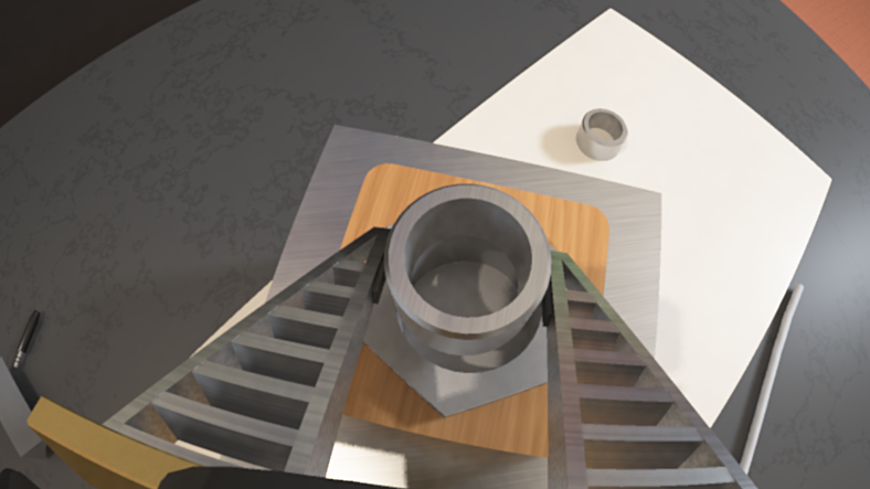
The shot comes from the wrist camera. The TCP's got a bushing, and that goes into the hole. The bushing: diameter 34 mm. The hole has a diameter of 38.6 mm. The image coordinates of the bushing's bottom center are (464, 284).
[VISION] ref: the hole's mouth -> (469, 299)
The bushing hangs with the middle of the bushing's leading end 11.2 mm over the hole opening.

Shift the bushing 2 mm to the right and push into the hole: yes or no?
Yes. It's already straight, so go ahead.
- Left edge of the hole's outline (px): (396, 287)
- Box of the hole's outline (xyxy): [395, 232, 542, 372]
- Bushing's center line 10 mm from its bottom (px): (466, 270)
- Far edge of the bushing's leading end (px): (474, 221)
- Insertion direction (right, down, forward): [-0.08, 0.44, 0.89]
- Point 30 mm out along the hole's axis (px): (477, 256)
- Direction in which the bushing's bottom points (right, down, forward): [-0.08, 0.44, 0.90]
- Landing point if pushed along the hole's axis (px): (462, 298)
